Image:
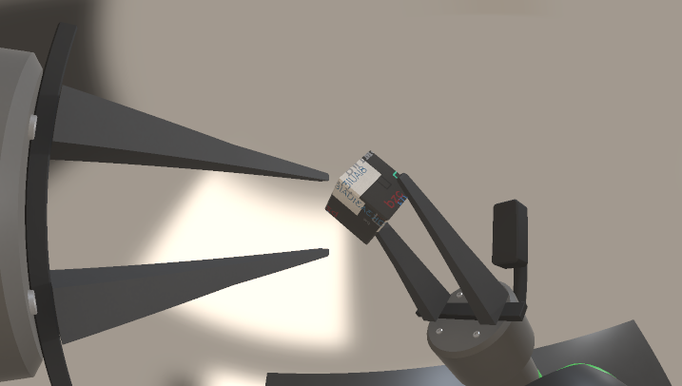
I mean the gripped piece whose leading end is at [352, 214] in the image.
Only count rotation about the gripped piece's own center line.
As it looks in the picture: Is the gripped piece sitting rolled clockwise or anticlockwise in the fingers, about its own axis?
Anticlockwise
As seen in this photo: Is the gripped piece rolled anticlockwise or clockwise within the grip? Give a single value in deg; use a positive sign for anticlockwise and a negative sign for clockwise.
+22
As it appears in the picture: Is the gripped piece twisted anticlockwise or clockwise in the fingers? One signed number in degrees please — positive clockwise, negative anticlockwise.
-22
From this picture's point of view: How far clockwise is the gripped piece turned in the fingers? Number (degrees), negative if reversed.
-22
